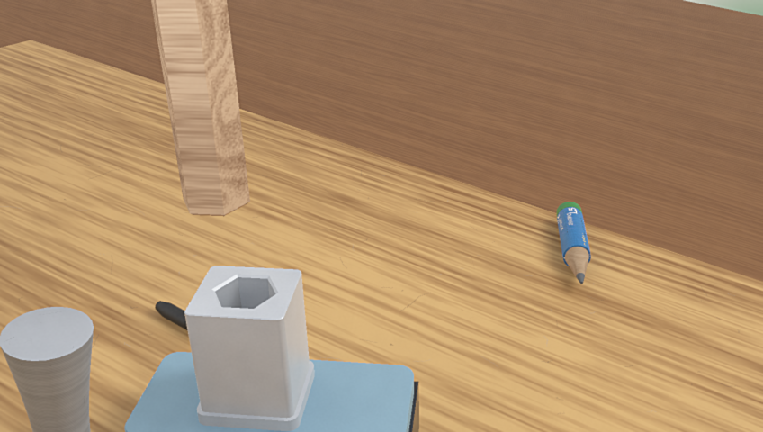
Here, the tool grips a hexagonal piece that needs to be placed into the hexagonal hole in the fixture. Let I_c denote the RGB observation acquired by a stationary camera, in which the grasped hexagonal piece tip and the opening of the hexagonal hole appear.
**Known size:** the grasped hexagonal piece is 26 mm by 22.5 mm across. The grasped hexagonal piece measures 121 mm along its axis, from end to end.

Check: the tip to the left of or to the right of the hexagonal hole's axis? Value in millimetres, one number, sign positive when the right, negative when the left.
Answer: -6.4

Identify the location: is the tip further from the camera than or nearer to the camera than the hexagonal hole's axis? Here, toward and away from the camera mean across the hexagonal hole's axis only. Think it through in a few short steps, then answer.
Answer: Tip at [216, 202], hexagonal hole at [245, 290]
Gap along the axis ≈ 53.3 mm
Pushed straight in, it lands at [233, 318]
Its miss has a component of 26.1 px nearer to the camera
Scale that way ≈ 1.33 px/mm
Offset = 26.1 / 1.33 = 19.6 mm
Answer: Nearer

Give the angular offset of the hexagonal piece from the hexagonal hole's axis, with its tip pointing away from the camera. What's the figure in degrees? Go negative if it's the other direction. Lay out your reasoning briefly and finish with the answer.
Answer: Tip at [216, 202]
50 mm back along its center line: [199, 74]
If it were straight, that would be at [199, 74]
The difference has a component of 0.0 px nearer to the camera
At about 0.89 px/mm, that's 0.0 / 0.89 = 0.0 mm
Its tail end leans asin(0.0 / 50) = 0° that way
Answer: 0
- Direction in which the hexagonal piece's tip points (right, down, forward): [0.03, 0.88, 0.47]
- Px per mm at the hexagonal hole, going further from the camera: 1.3
